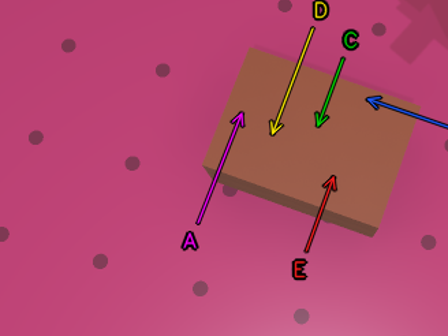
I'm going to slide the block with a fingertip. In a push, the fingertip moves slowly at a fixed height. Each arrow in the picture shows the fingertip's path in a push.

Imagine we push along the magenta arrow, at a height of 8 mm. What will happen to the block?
It slides, and turns clockwise by about 40° (seen from above).
